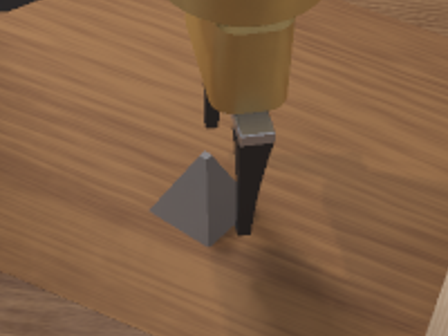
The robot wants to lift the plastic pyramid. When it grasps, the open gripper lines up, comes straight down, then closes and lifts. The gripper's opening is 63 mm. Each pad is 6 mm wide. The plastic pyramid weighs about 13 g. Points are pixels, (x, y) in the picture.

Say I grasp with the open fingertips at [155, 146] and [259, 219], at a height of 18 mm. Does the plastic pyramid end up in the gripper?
Yes
